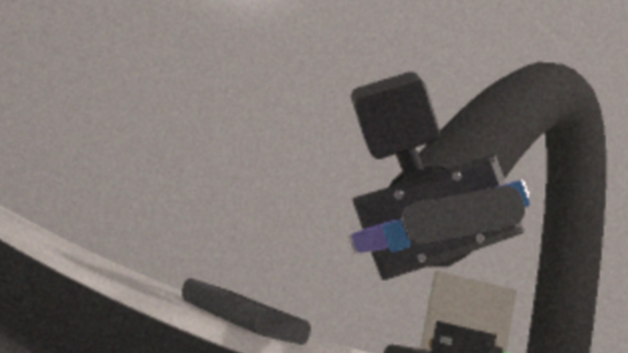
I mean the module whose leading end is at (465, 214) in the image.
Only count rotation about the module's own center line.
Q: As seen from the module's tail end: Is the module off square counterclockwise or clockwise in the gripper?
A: Counterclockwise
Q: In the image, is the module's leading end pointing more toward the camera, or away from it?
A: Toward
